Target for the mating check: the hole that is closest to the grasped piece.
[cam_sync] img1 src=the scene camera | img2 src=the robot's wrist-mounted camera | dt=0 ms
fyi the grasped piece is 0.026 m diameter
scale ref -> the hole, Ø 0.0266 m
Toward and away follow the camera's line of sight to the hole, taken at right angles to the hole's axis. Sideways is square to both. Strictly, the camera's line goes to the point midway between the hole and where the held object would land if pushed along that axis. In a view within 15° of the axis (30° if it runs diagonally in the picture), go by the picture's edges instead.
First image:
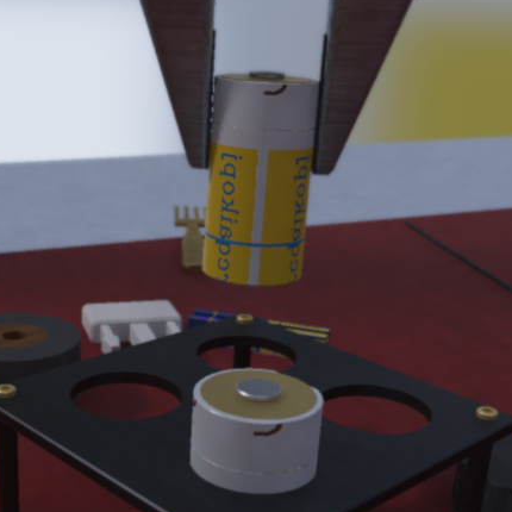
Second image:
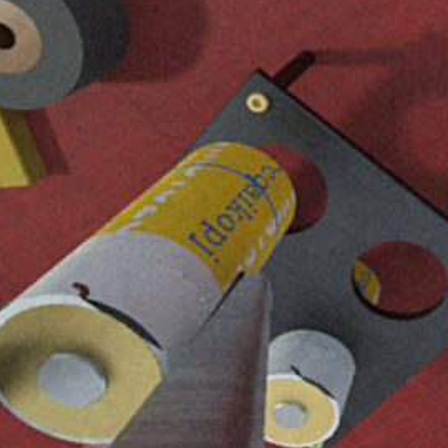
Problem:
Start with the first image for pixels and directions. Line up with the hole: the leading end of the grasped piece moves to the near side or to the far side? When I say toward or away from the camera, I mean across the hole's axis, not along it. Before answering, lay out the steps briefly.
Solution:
The first image: tip at (251,272), hole at (246,354)
The second image: tip at (236,196), hole at (276,191)
Let g be the gap along the axis, d the offset away from the first image's camera, and s the offset to the right in the first image
s ≈ -0.3 mm
In the first image it looks 21.6 mm out along the axis: 0.93 g + 0.38 d = 21.6
In the second image it looks 5.2 mm out along the axis: 0.6 g - 0.64 d - 0.48 s = 5.2
Solving: g = 19.1 mm, d = 10.0 mm
Final answer: Near side

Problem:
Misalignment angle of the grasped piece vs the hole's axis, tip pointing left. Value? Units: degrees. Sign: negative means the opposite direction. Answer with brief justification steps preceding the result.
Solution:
Tip at (251,272)
50 mm back along its center line: (266,77)
If it were straight, that would be at (265,78)
The difference has a component of 1.6 px right
At about 4.08 px/mm, that's 1.6 / 4.08 = 0.4 mm
Its rear end leans asin(0.4 / 50) = 0° that way
Final answer: 0

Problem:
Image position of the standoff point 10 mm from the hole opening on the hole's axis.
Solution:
(249,318)

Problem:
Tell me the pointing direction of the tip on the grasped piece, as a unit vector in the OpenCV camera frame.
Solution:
[-0.05, 0.94, 0.34]

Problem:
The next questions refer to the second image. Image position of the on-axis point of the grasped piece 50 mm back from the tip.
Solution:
(76,374)

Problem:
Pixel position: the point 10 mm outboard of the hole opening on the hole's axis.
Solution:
(260,212)

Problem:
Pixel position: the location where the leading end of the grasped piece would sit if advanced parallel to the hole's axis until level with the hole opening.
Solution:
(270,156)

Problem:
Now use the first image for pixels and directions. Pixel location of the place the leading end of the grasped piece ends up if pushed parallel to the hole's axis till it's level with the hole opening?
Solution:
(246,340)
